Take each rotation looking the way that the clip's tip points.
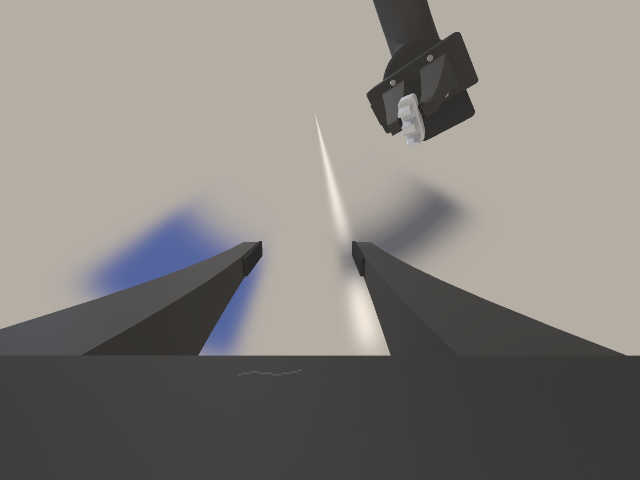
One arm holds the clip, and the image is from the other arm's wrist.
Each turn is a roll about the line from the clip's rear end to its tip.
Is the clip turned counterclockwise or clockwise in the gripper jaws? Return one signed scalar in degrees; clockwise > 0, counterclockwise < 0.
-10
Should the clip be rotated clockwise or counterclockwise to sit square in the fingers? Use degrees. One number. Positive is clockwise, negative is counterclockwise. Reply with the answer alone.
10
